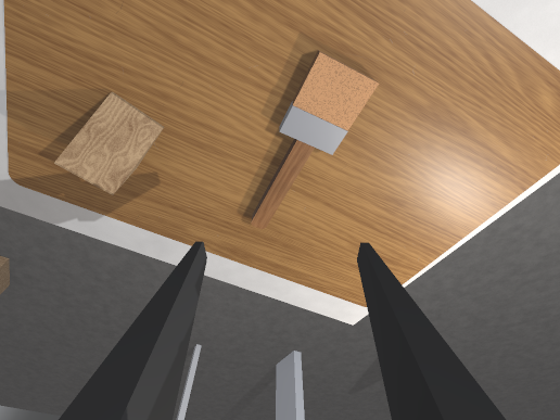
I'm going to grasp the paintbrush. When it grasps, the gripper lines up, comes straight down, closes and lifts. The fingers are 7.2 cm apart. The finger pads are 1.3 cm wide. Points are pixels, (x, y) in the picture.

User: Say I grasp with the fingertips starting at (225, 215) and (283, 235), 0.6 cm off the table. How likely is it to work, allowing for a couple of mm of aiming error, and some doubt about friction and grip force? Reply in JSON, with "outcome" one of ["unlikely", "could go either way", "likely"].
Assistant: {"outcome": "could go either way"}
